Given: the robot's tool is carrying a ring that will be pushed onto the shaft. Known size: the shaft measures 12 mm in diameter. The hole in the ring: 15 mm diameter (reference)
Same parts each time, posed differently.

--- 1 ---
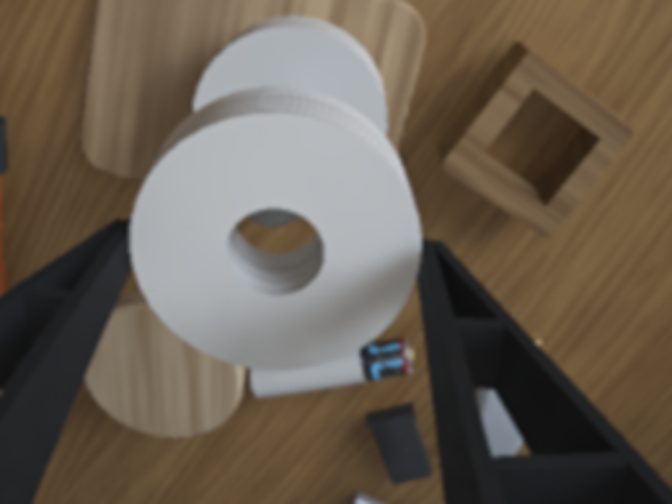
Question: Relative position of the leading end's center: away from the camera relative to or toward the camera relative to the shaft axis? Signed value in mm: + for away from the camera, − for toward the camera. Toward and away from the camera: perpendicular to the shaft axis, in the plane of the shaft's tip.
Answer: -0.4
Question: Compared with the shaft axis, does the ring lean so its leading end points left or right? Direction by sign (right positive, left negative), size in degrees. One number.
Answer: -3
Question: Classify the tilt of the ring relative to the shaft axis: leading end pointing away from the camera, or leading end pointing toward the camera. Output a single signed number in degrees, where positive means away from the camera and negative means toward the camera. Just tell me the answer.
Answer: 0
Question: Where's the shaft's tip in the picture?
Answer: (271, 200)

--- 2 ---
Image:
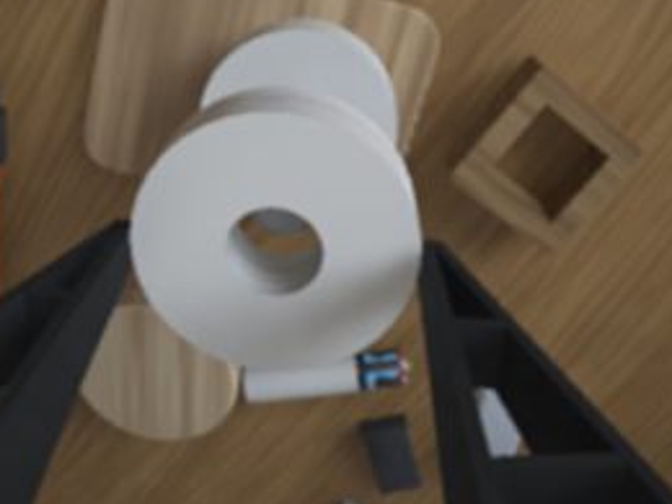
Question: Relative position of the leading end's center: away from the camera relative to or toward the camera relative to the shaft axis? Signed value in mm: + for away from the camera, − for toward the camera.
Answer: 0.0
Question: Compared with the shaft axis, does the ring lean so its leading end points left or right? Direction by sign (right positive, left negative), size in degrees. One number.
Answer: 0
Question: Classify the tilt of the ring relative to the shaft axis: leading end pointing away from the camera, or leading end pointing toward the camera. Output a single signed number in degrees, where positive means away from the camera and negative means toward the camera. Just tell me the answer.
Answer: 0
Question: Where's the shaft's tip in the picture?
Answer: (282, 208)

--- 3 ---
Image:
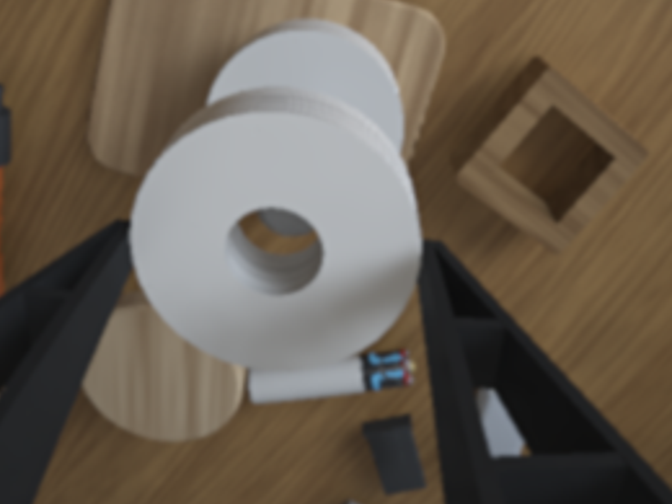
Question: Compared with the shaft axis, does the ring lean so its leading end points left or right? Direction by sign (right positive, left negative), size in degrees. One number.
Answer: 0
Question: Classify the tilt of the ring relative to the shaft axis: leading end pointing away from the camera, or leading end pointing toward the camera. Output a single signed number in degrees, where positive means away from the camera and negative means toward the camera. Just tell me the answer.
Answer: 0
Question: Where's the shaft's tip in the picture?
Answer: (290, 208)

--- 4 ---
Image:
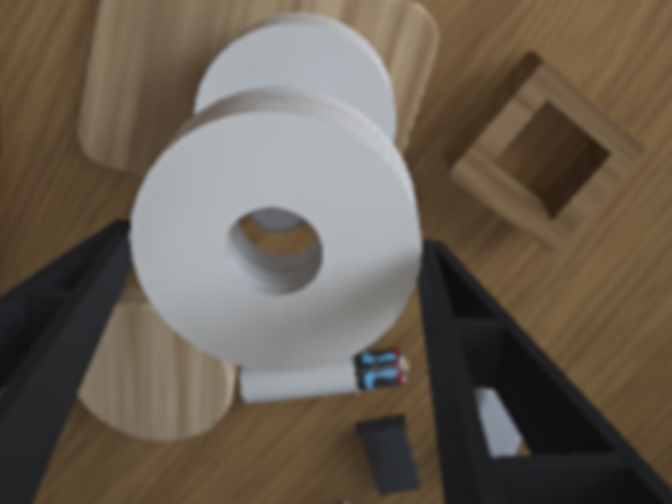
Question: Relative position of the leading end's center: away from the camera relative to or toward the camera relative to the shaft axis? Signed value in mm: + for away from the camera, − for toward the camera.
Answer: 1.6
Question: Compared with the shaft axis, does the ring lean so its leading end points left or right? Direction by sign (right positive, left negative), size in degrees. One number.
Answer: 1
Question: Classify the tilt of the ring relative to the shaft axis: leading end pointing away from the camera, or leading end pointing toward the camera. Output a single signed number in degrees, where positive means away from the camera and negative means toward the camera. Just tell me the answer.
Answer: 0
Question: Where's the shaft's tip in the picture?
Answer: (277, 204)

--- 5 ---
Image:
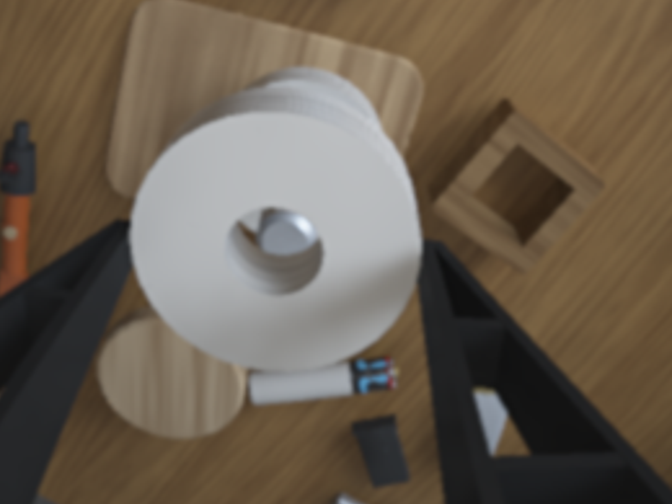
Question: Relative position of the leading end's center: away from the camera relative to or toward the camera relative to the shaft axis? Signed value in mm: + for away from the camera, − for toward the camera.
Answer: -16.2
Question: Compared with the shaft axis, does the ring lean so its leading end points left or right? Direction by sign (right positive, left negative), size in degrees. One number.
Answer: 0
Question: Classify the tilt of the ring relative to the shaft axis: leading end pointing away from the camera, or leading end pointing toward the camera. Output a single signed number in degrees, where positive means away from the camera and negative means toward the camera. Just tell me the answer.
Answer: 0
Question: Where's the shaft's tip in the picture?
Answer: (284, 242)
